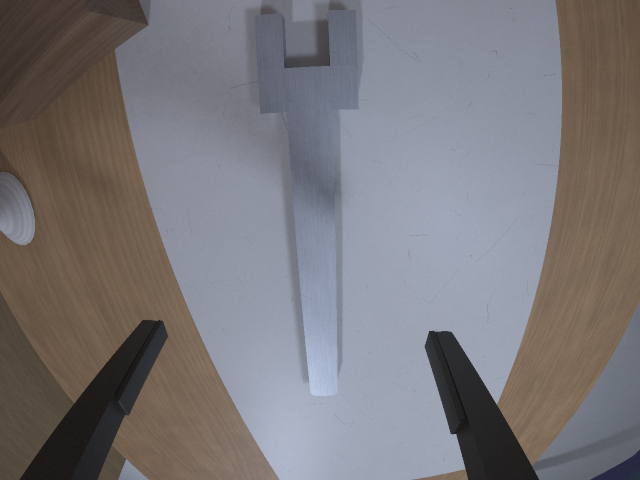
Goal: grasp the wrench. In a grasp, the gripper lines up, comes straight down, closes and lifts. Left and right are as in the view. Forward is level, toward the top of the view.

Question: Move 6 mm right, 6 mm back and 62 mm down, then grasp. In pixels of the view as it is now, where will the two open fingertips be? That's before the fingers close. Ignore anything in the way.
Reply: (221, 263) and (407, 268)

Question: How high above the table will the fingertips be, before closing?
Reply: 16 mm

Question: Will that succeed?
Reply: No.
